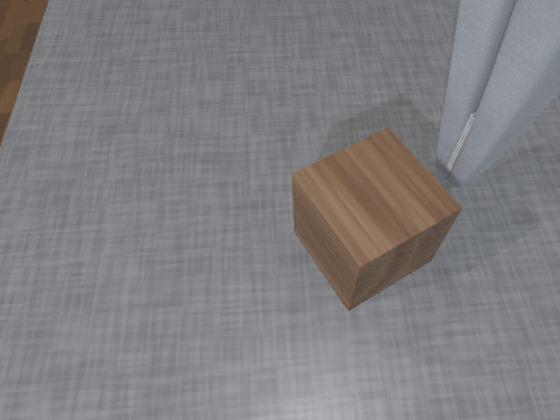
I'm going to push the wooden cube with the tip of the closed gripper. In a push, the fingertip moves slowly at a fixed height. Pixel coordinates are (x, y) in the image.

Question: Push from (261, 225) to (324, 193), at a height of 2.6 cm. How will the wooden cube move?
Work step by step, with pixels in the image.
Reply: In the image, it goes mostly right.
The center of mass is at (367, 221). Projected to the push's height, it's at (368, 216).
The push's line passes above the center of mass.
Pushing right, above the center of mass, turns it clockwise.
Answer: It slides, and turns clockwise by about 25° (seen from above).
